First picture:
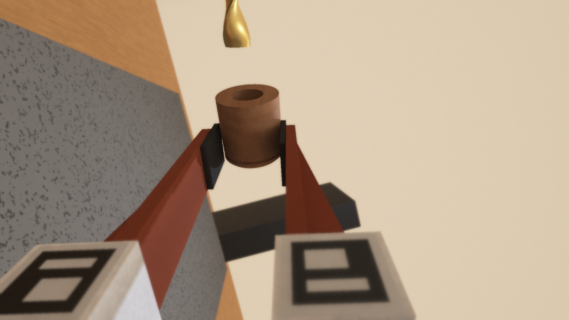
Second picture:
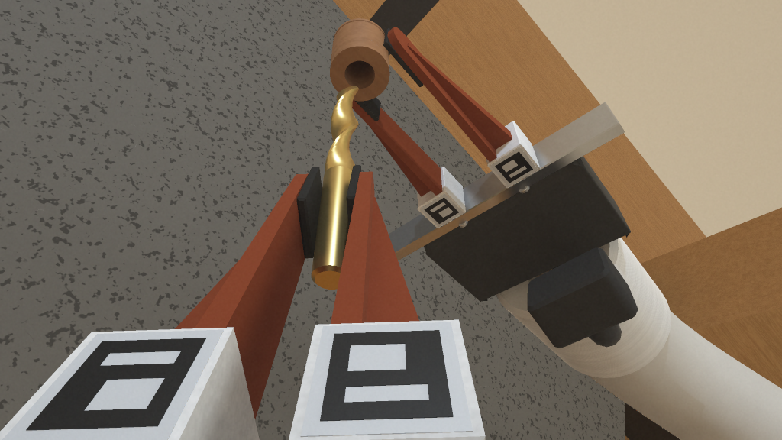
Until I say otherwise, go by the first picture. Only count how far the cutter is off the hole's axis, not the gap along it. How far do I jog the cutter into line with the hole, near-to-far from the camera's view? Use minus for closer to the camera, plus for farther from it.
-4.2 mm

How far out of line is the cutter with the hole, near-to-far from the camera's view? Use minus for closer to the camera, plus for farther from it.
+4.2 mm

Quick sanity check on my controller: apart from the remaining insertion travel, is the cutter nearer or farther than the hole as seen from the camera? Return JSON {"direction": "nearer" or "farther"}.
{"direction": "farther"}

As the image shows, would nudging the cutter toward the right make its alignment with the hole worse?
No

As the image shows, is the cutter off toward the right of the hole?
No
